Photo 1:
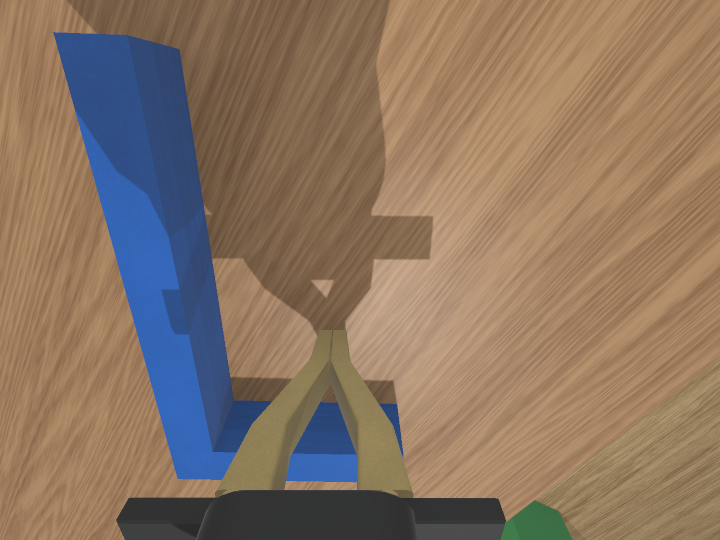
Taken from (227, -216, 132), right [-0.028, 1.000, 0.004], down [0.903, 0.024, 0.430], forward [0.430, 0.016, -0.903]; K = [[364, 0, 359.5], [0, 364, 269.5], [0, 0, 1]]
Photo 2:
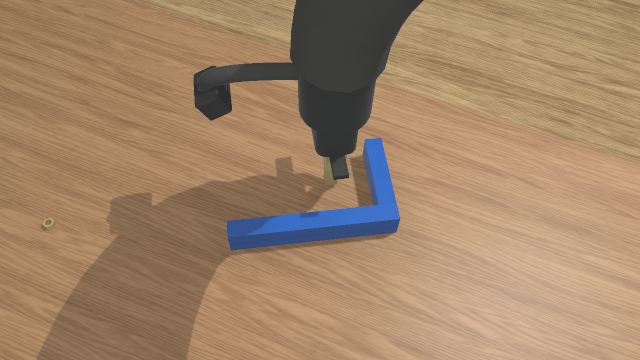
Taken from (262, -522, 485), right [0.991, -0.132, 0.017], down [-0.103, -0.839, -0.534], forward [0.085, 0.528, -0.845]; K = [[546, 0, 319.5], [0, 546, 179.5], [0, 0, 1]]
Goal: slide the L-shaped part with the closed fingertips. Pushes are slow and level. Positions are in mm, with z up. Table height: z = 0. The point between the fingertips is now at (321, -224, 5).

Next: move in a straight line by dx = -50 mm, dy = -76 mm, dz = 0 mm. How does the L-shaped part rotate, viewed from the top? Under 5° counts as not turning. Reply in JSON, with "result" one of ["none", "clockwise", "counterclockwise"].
{"result": "counterclockwise"}

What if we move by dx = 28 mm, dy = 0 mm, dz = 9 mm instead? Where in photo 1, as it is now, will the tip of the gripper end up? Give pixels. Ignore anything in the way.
(332, 407)

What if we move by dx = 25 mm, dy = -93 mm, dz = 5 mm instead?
(120, 390)

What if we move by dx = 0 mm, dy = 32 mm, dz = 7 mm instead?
(410, 353)

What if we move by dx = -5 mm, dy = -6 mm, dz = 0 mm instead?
(317, 332)
